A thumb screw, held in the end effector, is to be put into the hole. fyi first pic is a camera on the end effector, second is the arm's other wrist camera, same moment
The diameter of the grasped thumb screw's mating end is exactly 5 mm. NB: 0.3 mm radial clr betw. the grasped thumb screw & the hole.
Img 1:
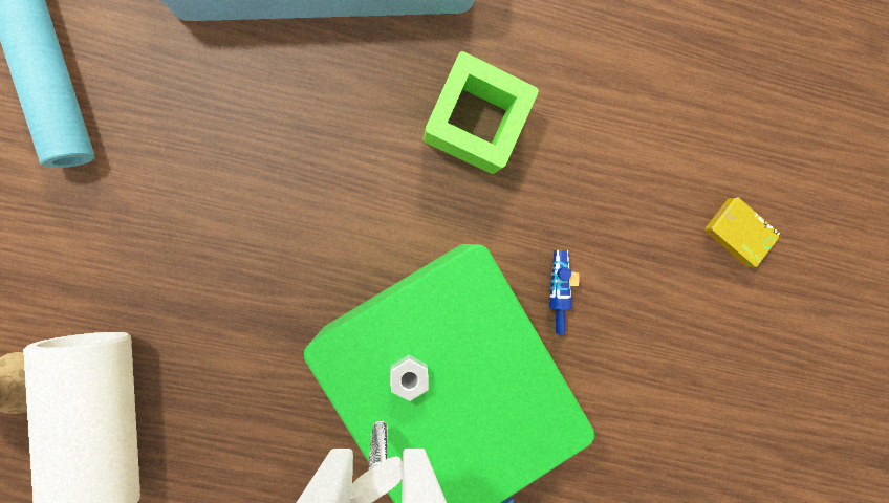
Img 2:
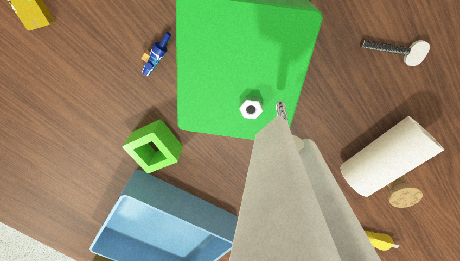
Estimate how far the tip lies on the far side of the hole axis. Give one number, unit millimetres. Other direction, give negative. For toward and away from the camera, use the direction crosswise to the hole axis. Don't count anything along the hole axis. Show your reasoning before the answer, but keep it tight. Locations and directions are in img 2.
Img 2: tip at (280, 104), hole at (251, 110)
Img 1: tip at (380, 428), hole at (409, 380)
Let g be the gap along the axis, d the offset away from img 2's camera, and s the offset to the right in img 2
s ≈ 16.4 mm
In img 2 it looks -3.4 mm out along the axis: 0.51 g + 0.85 d - 0.09 s = -3.4
In img 1 it looks 13.5 mm out along the axis: 0.28 g - 0.74 d + 0.62 s = 13.5
Solving: g = 2.3 mm, d = -3.6 mm
=> -3.6

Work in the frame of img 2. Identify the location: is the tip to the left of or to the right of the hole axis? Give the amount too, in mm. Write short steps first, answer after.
Tip at (280, 104), hole at (251, 110)
Gap along the axis ≈ 2.4 mm
Pushed straight in, it lands at (280, 102)
Its miss has a component of 29.6 px right
Scale that way ≈ 1.81 px/mm
Offset = 29.6 / 1.81 = 16.4 mm
=> 16.4 mm right

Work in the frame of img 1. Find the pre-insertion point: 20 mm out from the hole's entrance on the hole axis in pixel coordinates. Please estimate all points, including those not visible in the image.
(411, 401)

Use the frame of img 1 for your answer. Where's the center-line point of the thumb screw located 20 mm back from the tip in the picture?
(378, 456)

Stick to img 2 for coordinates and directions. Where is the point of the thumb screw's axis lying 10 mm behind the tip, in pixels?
(281, 114)

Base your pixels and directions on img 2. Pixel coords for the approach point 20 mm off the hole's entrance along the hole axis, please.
(250, 130)

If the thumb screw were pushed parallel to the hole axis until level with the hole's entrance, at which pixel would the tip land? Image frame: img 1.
(380, 425)

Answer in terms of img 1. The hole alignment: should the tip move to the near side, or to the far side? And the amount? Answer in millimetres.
14.3 mm to the near side

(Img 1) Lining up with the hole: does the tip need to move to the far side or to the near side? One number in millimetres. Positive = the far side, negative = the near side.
-14.3
